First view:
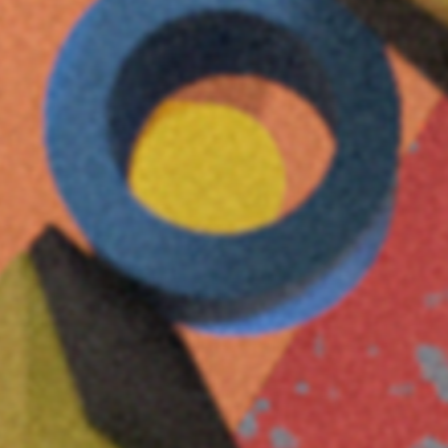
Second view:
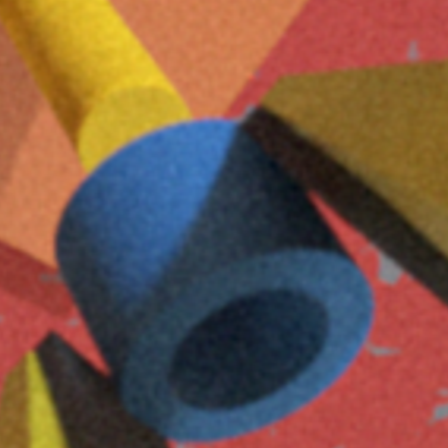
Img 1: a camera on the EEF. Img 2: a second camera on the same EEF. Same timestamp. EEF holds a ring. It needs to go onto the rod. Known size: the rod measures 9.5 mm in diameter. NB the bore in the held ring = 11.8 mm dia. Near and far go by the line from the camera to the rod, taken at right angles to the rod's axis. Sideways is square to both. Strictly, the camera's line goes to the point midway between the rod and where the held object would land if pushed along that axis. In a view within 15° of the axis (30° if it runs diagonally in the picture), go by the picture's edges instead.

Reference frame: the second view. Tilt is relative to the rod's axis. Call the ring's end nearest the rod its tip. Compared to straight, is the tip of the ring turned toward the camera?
Yes
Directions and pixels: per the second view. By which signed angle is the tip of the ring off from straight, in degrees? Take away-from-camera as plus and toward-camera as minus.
-16.5°
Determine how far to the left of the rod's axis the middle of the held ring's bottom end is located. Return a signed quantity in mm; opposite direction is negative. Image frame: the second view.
+0.9
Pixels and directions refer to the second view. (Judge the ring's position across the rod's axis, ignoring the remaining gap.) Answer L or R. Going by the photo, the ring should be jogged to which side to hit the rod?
R
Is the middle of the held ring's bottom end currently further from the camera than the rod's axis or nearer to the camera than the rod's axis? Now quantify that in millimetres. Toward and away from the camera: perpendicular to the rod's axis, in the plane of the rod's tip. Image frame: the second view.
0.2 mm further
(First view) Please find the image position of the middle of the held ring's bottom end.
(234,176)
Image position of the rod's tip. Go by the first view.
(208,180)
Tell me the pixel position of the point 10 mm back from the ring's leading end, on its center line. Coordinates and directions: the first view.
(224,135)
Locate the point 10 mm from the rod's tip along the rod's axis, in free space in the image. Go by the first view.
(220,187)
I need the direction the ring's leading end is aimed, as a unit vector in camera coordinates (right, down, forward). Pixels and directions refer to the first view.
[0.18, 0.31, 0.93]
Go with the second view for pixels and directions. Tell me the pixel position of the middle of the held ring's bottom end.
(170,214)
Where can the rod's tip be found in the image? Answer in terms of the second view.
(136,139)
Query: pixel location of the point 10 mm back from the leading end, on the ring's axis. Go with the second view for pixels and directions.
(226,311)
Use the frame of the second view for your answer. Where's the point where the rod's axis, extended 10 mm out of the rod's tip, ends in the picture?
(174,197)
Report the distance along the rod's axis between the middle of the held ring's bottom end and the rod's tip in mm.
11.3 mm
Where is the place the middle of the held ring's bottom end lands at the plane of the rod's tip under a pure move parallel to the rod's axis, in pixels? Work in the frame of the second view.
(127,148)
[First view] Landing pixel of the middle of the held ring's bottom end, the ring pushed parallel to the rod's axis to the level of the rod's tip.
(219,168)
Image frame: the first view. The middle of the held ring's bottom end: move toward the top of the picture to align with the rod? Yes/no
No
